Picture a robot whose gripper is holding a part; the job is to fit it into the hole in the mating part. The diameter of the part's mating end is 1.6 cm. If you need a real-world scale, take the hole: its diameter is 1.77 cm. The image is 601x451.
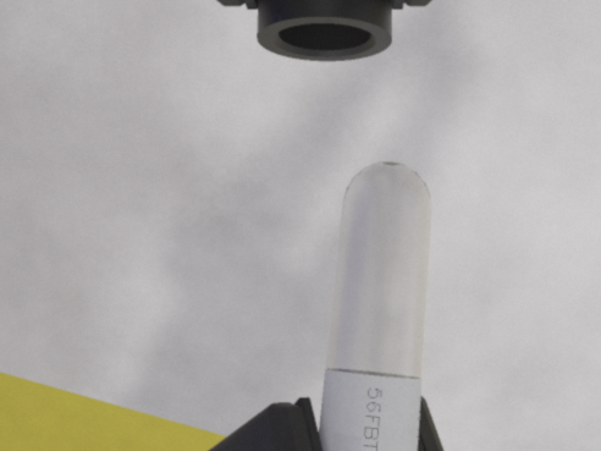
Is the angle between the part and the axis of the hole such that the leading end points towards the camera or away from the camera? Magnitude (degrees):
away, 5°

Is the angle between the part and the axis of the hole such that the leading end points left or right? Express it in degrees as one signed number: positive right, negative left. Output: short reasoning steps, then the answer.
Leading end at x=390, y=163
30 mm back along its center line: x=376, y=335
If it were straight, that would be at x=392, y=335
The difference has a component of 16.9 px left
At about 5.87 px/mm, that's 16.9 / 5.87 = 2.9 mm
Its tail end leans asin(2.9 / 30) = 6° that way, so its leading end points right
Answer: +6

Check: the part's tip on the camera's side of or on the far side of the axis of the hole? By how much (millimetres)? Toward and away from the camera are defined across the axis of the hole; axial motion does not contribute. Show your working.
Leading end at x=390, y=163, hole at x=324, y=41
Gap along the axis ≈ 23.9 mm
Pushed straight in, it lands at x=389, y=38
Its miss has a component of 2.6 px towards the camera
Scale that way ≈ 1.73 px/mm
Offset = 2.6 / 1.73 = 1.5 mm
Answer: camera's side, 1.5 mm

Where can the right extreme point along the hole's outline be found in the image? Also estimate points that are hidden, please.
x=370, y=41

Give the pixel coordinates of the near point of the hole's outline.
x=322, y=25

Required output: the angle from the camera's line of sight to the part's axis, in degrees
76°

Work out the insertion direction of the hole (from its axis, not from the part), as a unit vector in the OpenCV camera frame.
[0.00, -0.97, 0.23]

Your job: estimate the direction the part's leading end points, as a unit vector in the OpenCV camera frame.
[0.10, -0.95, 0.31]

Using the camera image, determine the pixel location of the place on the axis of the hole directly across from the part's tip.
x=323, y=164

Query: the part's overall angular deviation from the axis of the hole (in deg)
7°
